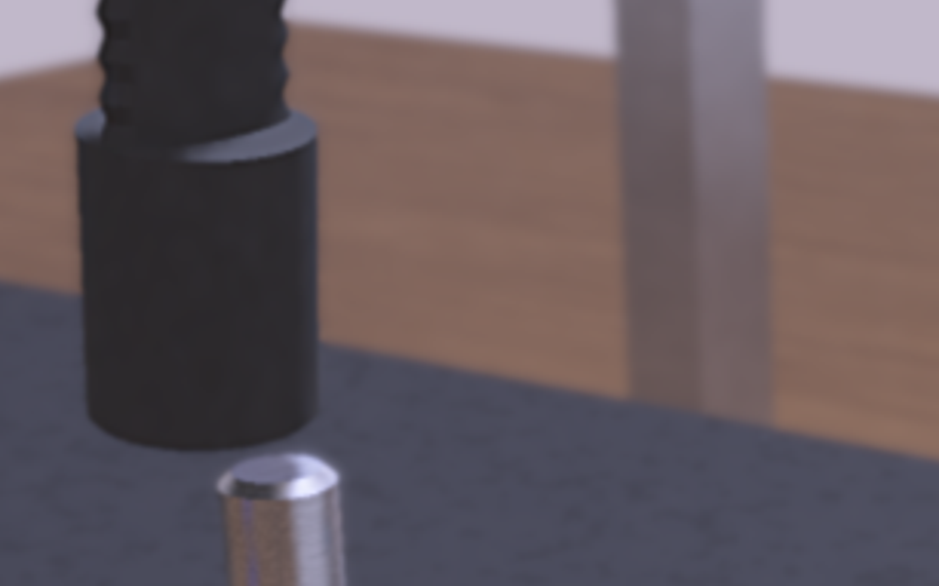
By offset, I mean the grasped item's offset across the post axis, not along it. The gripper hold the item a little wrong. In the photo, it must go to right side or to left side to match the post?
Right side

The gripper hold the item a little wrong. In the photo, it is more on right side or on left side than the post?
Left side

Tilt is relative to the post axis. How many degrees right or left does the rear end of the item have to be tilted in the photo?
3° left.

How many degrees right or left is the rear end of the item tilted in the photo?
3° right.

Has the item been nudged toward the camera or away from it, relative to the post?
Away from it

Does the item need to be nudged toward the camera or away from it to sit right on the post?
Toward it

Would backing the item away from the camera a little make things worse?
Yes

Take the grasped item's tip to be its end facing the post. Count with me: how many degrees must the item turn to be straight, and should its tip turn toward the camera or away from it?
5 degrees, toward the camera.

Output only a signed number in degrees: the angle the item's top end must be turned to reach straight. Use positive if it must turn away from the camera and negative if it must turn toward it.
5

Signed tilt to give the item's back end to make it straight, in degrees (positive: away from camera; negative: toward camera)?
+5°
